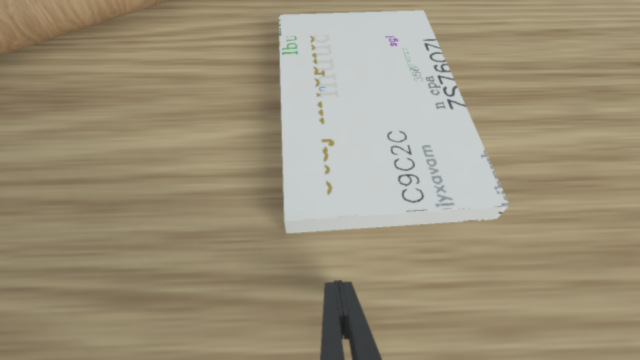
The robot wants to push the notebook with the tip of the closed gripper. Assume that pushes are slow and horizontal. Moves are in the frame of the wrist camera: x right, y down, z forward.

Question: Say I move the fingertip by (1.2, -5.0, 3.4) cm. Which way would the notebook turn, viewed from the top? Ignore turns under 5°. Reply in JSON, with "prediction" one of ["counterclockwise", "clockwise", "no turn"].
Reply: {"prediction": "no turn"}

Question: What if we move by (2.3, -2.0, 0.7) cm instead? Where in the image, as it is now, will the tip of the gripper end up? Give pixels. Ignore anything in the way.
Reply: (397, 233)

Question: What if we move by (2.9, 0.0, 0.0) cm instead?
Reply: (417, 291)

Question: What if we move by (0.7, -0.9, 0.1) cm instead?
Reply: (357, 266)
